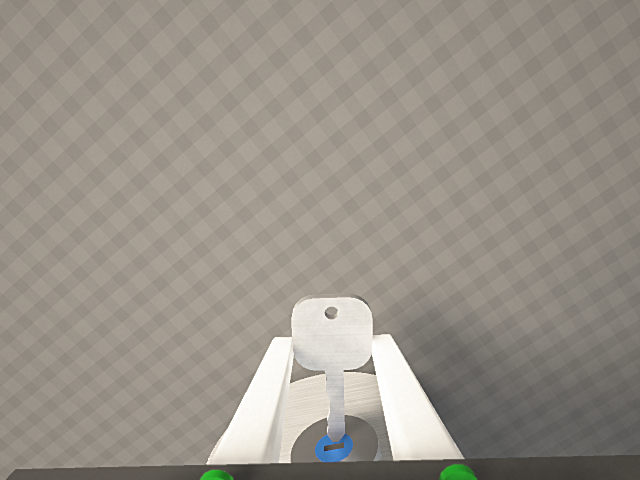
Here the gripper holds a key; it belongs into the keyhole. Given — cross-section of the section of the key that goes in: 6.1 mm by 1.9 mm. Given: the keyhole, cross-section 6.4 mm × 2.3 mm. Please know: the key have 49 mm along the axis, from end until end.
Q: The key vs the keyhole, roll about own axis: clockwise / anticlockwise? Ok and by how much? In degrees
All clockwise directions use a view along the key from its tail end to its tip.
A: 0°
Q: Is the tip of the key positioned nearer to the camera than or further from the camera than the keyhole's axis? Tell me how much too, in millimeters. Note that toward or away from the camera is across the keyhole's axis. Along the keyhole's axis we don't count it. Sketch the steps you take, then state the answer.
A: Tip at (335, 439), keyhole at (333, 446)
Gap along the axis ≈ 0.3 mm
Pushed straight in, it lands at (335, 440)
Its miss has a component of 5.7 px further from the camera
Scale that way ≈ 2.38 px/mm
Offset = 5.7 / 2.38 = 2.4 mm
Final answer: Further, 2.4 mm
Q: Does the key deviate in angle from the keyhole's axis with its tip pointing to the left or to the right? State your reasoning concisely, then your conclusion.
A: Tip at (335, 439)
30 mm back along its center line: (332, 355)
If it were straight, that would be at (314, 357)
The difference has a component of 18.2 px to the right
At about 3.38 px/mm, that's 18.2 / 3.38 = 5.4 mm
Its tail end leans asin(5.4 / 30) = 10° that way, so its tip points to the left
Final answer: Left
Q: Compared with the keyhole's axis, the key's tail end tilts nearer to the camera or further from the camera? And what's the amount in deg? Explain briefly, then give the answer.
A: Tip at (335, 439)
30 mm back along its center line: (332, 355)
If it were straight, that would be at (314, 357)
The difference has a component of 1.9 px nearer to the camera
At about 1.78 px/mm, that's 1.9 / 1.78 = 1.1 mm
Its tail end leans asin(1.1 / 30) = 2° that way, so its tip points further from the camera
Final answer: Nearer, 2°
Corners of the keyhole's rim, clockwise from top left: (323, 445), (343, 442), (344, 447), (323, 451)
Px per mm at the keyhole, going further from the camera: 2.4
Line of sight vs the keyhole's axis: 48°
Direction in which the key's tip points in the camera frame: [0.03, 0.96, 0.26]
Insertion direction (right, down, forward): [0.22, 0.94, 0.25]
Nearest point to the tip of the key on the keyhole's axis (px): (333, 446)
